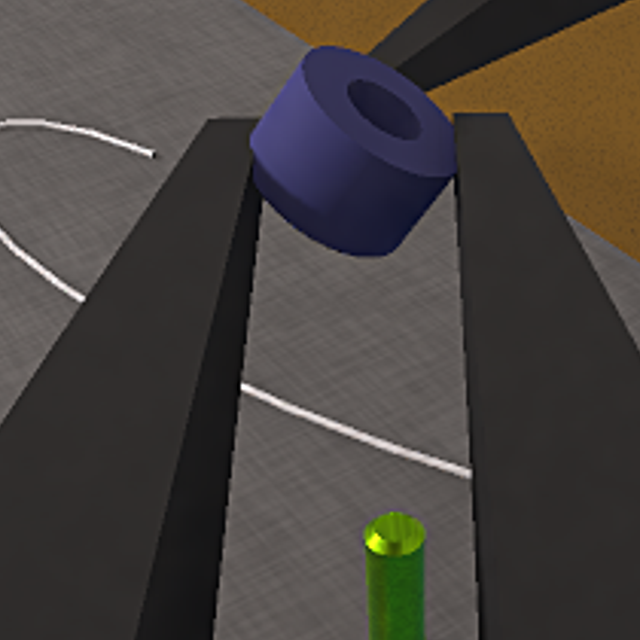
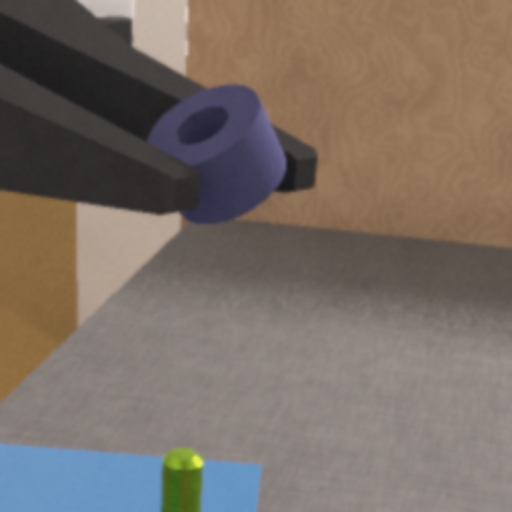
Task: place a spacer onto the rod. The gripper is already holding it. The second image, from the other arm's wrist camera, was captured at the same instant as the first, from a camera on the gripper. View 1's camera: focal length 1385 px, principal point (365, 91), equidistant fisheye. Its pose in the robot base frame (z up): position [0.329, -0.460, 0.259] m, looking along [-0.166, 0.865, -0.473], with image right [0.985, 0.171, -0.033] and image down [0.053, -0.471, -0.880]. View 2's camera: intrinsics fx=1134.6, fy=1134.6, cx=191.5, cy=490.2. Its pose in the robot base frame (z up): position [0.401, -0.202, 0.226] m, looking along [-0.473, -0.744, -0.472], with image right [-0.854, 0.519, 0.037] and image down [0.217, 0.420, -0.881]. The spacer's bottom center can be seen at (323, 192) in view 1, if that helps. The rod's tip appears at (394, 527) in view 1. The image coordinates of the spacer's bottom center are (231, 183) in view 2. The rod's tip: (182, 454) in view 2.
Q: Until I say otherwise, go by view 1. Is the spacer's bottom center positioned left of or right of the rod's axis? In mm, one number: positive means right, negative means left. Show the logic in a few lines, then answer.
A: Bottom at (323, 192), rod at (394, 527)
Gap along the axis ≈ 45.2 mm
Pushed straight on, it lands at (343, 515)
Its miss has a component of 50.8 px left
Scale that way ≈ 8.58 px/mm
Offset = 50.8 / 8.58 = 5.9 mm
Answer: -5.9
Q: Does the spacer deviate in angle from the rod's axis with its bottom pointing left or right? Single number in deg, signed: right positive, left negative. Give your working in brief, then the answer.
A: Bottom at (323, 192)
10 mm back along its center line: (378, 118)
If it were straight, that would be at (318, 102)
The difference has a component of 58.9 px right
At about 10.54 px/mm, that's 58.9 / 10.54 = 5.6 mm
Its rear end leans asin(5.6 / 10) = 34° that way, so its bottom points left
Answer: -34
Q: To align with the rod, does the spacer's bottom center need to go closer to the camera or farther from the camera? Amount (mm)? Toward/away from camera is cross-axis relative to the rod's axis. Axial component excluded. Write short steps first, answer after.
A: View 1: bottom at (323, 192), rod at (394, 527)
View 2: bottom at (231, 183), rod at (182, 454)
Let g be the gap along the axis, d the offset away from view 1's camera, and s the offset to the right in view 1
s ≈ -5.9 mm
In view 1 it looks 32.8 mm out along the axis: 0.69 g + 0.72 d + 0.02 s = 32.8
In view 2 it looks 41.6 mm out along the axis: 0.9 g - 0.32 d - 0.3 s = 41.6
Solving: g = 45.1 mm, d = 2.5 mm
Answer: closer, 2.5 mm
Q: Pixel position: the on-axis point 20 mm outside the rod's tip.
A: (390, 398)
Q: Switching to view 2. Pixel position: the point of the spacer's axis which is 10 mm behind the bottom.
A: (205, 131)
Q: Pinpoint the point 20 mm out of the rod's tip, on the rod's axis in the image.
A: (187, 343)
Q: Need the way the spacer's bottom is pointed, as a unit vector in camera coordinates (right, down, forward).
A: [0.41, 0.58, 0.71]
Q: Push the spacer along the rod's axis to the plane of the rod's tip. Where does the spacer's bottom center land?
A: (217, 449)
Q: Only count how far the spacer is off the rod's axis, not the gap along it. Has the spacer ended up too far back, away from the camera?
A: Yes
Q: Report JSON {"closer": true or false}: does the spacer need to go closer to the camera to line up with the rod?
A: {"closer": true}
